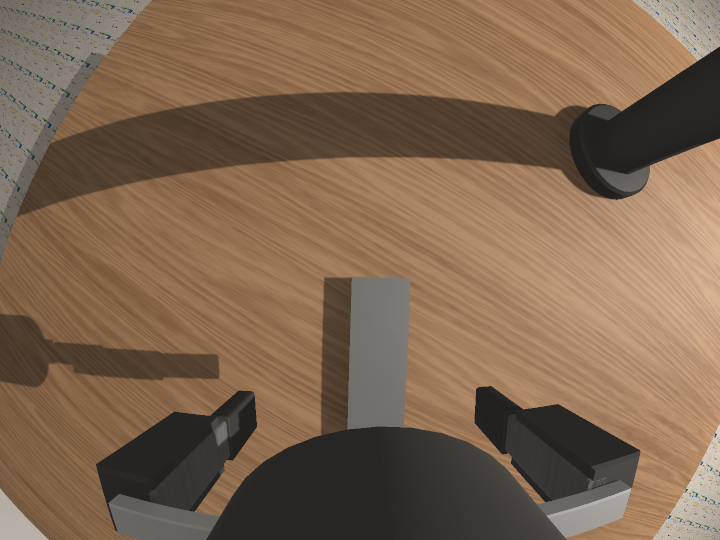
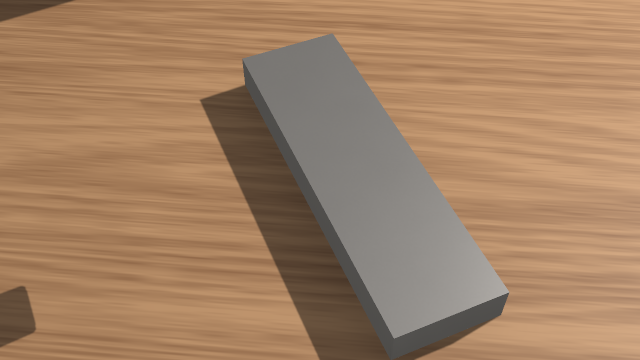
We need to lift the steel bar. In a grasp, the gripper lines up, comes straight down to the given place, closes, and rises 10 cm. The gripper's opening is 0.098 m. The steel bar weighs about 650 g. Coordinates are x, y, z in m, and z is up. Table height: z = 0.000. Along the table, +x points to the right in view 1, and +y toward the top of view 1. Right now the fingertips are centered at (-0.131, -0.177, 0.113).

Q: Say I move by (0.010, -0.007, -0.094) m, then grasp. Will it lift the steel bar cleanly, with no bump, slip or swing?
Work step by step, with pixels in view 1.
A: Open fingertips: (307, 375) and (446, 372)
Their height above the table: 0.019 m
Way in: clear.
Between the pads: nothing. They close 0.004 m short of it.
Answer: No

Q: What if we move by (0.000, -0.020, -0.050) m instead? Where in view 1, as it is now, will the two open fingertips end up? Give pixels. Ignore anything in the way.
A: (280, 413) and (446, 410)

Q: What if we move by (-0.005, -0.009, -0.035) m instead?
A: (264, 403) and (445, 401)
